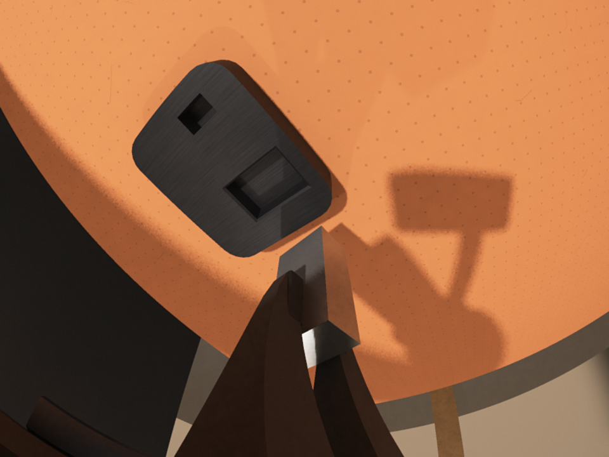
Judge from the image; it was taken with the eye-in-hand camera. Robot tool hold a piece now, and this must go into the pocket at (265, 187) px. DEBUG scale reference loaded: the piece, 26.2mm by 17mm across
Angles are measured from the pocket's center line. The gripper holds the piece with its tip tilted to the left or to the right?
The tip is tilted to the left.
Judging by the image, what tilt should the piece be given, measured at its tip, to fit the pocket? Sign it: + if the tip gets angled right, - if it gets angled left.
1.7°
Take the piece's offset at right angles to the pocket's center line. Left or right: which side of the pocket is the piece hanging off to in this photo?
right
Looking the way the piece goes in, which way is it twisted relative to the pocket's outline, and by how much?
Counterclockwise, 3.9°
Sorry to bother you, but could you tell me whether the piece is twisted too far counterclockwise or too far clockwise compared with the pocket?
Counterclockwise
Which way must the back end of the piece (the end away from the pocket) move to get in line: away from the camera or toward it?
Away from the camera
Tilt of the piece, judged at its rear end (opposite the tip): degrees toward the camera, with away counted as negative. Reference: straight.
7.1°
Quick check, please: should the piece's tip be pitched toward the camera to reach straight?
Yes
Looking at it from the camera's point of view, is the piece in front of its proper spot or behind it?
behind
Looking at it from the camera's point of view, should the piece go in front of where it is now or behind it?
front
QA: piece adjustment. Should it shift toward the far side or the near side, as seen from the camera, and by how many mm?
Near side, 26.9 mm
